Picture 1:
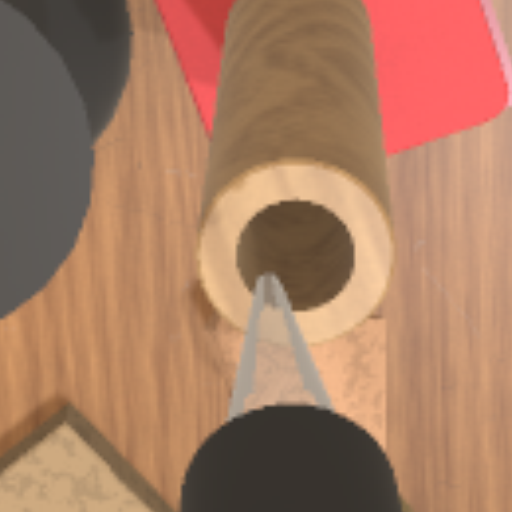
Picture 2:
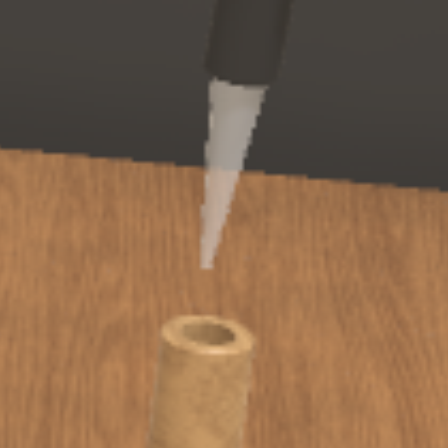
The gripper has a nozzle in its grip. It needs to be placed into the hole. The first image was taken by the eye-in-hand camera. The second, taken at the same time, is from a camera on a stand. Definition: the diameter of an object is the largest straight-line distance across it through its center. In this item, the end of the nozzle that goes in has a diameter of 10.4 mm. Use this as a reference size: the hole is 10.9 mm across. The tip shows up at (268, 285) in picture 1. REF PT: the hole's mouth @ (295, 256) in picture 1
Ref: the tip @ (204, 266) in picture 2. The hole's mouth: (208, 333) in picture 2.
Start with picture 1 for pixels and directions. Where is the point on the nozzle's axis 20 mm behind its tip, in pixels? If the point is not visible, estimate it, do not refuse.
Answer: (277, 379)
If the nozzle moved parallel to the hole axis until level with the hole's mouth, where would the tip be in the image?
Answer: (270, 233)
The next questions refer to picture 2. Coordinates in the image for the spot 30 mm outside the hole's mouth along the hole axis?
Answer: (226, 191)
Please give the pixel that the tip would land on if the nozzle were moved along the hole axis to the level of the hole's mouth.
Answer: (197, 327)
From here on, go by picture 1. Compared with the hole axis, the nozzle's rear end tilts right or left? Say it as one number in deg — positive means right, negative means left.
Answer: 2.9
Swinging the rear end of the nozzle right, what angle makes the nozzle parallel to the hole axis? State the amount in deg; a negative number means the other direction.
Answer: -2.9
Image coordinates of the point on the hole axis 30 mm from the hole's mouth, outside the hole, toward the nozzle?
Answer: (293, 390)
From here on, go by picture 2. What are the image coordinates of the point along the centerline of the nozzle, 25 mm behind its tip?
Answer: (227, 147)
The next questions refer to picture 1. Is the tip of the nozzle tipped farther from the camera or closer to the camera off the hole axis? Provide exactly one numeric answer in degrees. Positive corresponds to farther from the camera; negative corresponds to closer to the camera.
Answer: 0.2
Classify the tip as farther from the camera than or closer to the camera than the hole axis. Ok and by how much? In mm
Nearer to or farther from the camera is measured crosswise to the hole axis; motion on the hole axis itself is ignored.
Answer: 2.2 mm closer
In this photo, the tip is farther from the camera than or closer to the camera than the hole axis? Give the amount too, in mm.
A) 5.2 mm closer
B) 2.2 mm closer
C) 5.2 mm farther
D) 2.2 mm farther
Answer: B
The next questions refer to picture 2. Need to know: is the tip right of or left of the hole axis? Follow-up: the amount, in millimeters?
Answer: 2.3 mm left
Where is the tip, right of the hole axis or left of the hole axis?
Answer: Left
